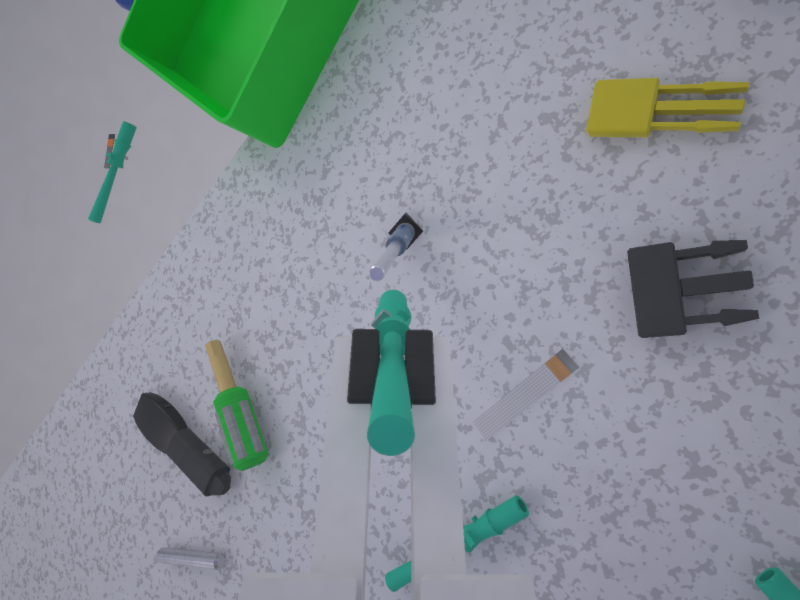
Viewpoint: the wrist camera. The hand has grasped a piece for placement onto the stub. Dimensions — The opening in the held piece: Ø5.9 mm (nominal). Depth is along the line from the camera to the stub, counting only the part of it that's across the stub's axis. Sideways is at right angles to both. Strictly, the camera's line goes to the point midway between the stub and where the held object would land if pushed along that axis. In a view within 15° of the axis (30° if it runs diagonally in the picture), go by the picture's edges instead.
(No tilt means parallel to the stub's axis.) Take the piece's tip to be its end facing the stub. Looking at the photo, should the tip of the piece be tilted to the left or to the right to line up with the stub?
To the right.

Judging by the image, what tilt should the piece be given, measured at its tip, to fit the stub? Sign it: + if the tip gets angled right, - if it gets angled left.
7°

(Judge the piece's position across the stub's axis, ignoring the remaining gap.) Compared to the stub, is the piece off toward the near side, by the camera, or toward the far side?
Toward the far side, 5.1 mm.

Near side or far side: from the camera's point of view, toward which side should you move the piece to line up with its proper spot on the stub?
Near side

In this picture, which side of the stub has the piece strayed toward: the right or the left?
It has strayed toward the right.

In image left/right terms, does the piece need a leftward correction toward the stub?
Yes
